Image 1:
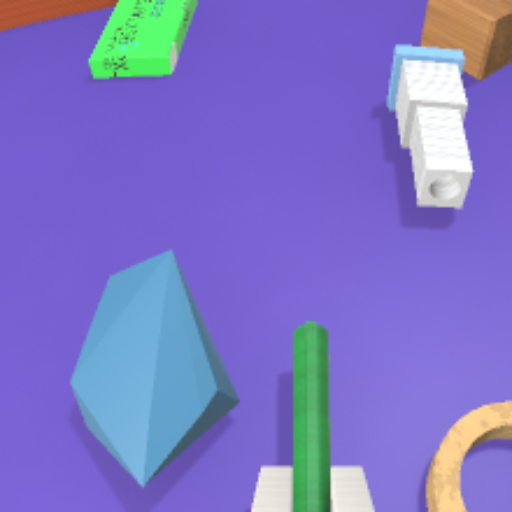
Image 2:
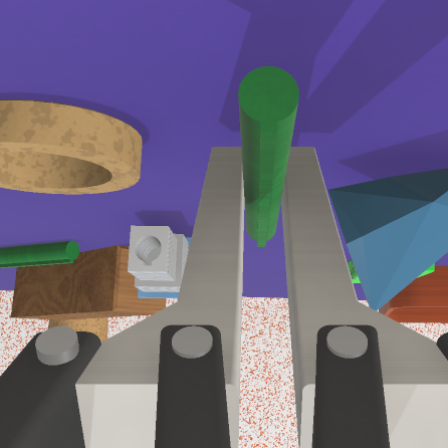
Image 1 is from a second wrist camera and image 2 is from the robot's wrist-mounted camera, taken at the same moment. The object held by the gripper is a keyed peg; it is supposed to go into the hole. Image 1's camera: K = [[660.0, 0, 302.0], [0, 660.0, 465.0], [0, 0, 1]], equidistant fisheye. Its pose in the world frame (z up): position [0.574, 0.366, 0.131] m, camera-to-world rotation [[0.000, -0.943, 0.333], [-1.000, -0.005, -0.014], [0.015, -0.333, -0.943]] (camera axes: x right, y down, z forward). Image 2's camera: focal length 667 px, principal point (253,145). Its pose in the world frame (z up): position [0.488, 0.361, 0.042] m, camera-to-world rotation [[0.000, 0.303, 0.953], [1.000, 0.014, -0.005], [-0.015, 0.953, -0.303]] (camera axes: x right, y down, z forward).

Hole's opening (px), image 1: (444,188)
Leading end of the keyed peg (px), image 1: (310,333)
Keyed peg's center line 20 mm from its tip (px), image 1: (311,421)
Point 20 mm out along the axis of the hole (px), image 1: (454,250)
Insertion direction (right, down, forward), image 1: [0.00, -0.94, 0.33]
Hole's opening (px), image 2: (148,248)
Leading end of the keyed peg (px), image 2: (261,227)
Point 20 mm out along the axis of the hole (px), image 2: (137,237)
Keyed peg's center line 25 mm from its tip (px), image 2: (262,204)
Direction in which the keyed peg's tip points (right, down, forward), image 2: [0.00, 0.30, 0.95]
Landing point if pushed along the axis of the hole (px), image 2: (259,254)
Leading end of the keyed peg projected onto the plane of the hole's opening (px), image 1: (309,179)
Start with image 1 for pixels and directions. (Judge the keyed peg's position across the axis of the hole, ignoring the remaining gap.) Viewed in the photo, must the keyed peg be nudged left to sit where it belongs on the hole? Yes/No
No
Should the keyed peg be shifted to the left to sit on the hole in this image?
No
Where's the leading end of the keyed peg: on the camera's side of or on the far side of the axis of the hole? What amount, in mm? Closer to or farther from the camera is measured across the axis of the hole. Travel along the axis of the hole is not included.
7 mm to the camera's side
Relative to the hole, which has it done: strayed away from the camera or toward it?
toward
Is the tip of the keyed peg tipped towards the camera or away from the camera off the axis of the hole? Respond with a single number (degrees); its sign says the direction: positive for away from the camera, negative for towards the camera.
0
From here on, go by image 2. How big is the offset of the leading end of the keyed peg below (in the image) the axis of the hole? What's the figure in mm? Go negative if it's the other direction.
2
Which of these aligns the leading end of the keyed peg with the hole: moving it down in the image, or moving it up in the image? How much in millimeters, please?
2 mm up
